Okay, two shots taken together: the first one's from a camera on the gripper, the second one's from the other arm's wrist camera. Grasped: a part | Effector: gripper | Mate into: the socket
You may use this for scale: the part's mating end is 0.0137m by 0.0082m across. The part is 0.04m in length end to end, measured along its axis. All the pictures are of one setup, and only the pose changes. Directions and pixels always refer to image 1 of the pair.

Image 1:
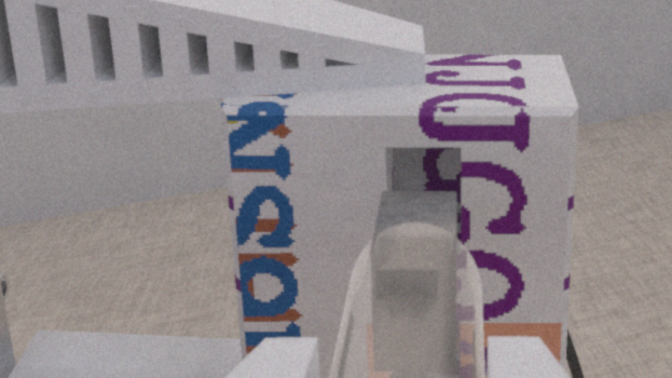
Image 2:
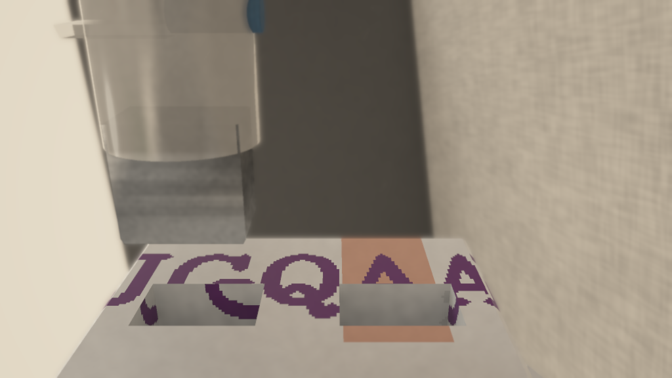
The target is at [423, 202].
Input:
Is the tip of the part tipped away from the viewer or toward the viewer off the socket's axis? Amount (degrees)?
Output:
0°
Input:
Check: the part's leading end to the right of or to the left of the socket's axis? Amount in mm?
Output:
0.0 mm
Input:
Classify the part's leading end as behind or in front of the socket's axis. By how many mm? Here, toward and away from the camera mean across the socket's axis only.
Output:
0.0 mm
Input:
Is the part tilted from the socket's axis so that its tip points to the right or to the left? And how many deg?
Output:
0°
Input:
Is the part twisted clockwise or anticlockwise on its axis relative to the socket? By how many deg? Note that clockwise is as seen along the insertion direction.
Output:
0°
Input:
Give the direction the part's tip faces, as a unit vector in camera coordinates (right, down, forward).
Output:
[-0.03, -0.32, 0.95]

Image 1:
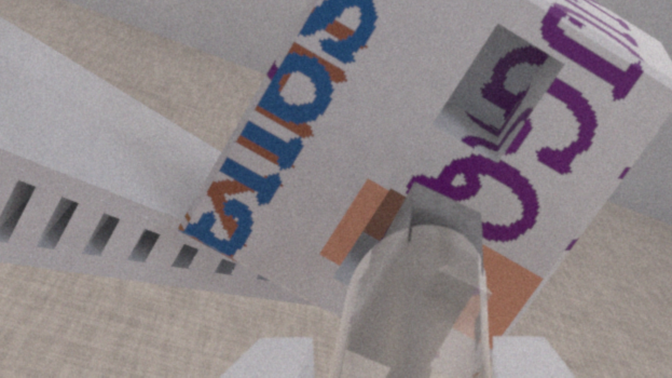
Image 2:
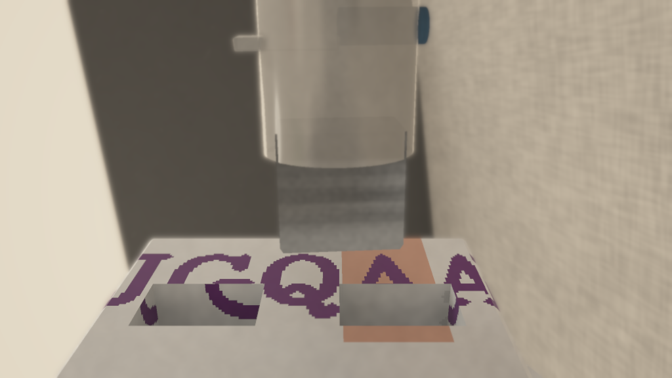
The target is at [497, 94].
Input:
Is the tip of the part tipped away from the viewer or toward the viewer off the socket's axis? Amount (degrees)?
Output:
1° toward
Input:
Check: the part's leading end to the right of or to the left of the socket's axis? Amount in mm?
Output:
6.6 mm left
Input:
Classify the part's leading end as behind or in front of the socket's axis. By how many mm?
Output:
15.7 mm behind
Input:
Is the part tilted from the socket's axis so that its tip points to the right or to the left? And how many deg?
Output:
3° left
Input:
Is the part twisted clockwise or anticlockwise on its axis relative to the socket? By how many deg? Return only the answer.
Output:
4° anticlockwise
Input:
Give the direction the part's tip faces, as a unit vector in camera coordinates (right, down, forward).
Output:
[-0.03, -0.32, 0.95]

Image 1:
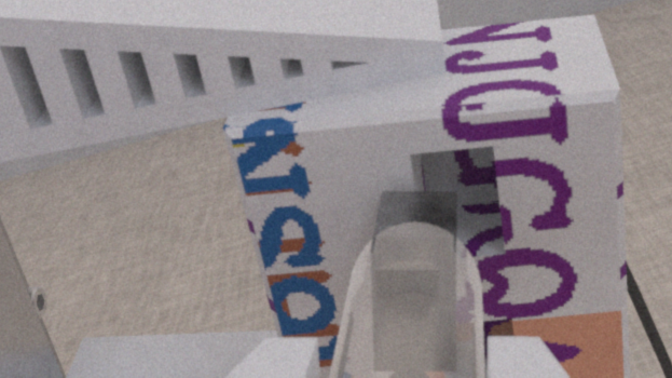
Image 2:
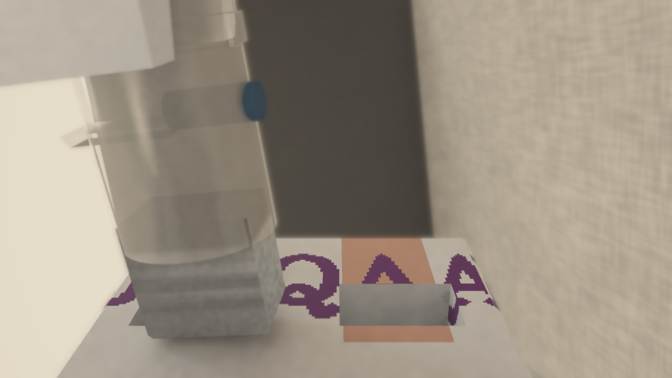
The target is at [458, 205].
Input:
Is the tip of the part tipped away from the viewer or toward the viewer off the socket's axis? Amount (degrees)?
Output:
8° away
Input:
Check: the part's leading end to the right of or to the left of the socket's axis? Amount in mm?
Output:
4.2 mm left
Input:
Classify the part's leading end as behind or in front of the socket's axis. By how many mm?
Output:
4.2 mm behind
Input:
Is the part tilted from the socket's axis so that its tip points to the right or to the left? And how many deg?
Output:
0°
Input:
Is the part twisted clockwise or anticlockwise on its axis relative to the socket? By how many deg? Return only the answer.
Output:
7° clockwise
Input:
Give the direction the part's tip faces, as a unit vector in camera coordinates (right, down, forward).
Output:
[-0.03, -0.32, 0.95]

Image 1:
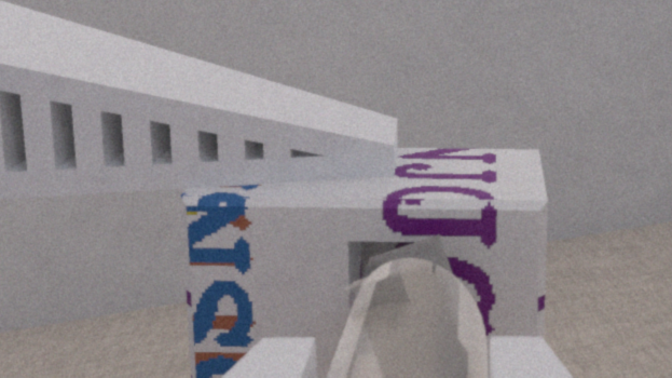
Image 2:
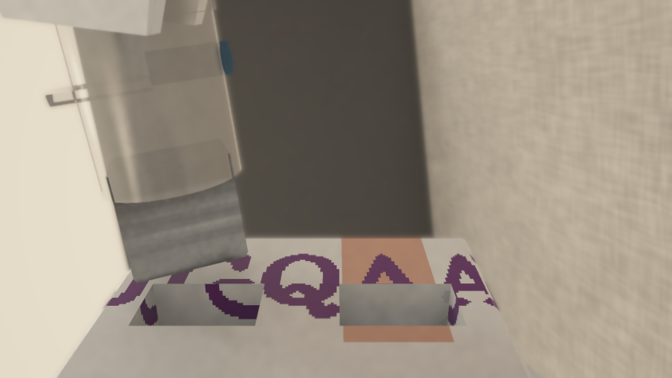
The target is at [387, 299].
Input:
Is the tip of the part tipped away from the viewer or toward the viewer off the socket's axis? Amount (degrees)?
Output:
6° away
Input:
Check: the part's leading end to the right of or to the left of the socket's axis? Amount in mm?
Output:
4.2 mm right
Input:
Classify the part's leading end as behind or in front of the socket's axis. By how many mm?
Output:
2.8 mm in front
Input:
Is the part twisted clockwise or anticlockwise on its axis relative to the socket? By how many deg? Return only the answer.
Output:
19° anticlockwise
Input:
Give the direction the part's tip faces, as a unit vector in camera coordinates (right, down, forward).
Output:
[-0.02, -0.09, 1.00]

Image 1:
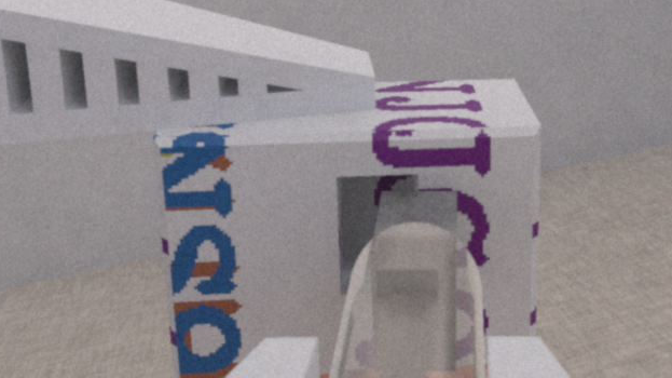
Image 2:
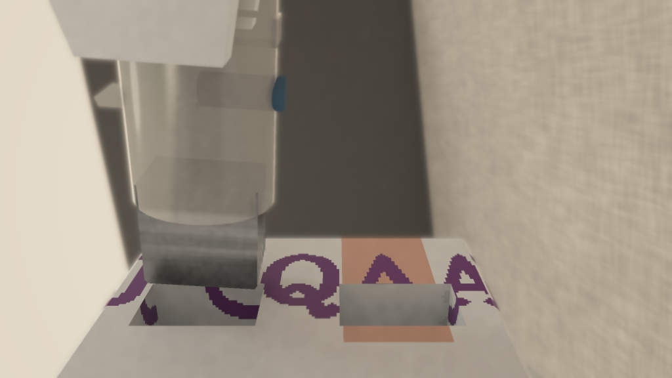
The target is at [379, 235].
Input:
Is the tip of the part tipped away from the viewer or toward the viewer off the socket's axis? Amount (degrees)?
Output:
4° toward
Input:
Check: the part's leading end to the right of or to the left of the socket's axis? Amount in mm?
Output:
4.6 mm right
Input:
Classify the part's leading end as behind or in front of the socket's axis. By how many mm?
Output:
0.3 mm behind
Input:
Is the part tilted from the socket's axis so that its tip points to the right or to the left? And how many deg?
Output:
6° right
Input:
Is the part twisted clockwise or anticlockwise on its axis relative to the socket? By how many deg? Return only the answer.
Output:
0°
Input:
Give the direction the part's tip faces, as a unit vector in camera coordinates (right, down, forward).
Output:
[-0.03, -0.32, 0.95]

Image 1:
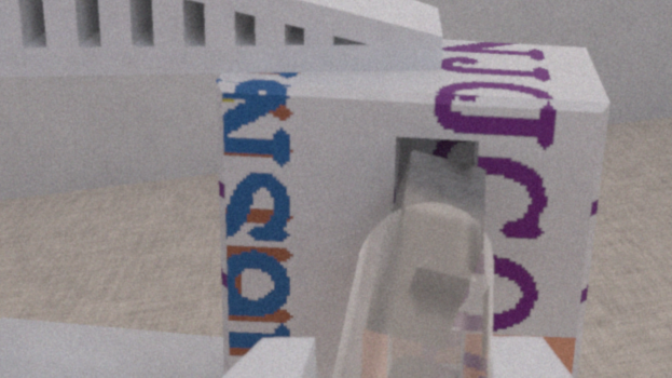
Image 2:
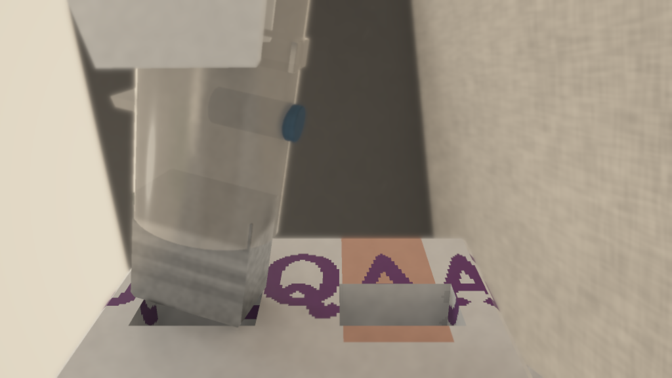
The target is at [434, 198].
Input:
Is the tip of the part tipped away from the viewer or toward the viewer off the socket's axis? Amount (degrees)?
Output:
9° toward
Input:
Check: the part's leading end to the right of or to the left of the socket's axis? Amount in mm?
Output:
0.2 mm left
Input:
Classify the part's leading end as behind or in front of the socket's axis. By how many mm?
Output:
0.2 mm behind
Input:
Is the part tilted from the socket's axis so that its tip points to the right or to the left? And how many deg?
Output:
2° right
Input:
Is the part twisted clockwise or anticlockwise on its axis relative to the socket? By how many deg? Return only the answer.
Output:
13° clockwise
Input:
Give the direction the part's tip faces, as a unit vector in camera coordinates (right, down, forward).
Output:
[0.01, -0.47, 0.89]
